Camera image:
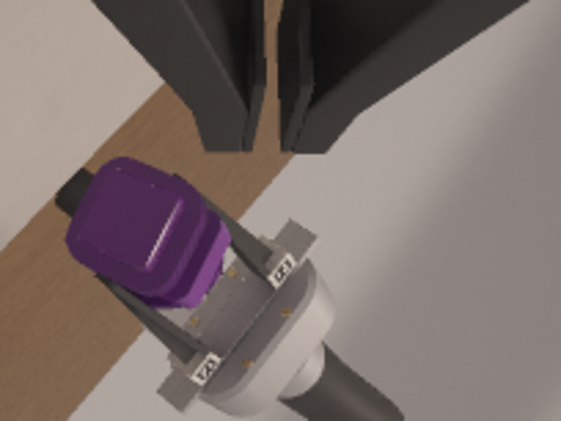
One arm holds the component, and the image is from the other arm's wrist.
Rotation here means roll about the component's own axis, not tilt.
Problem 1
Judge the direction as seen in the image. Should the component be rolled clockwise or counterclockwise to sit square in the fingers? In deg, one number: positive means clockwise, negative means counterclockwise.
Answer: 12

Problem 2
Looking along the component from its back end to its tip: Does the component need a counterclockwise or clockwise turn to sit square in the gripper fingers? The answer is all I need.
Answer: Counterclockwise
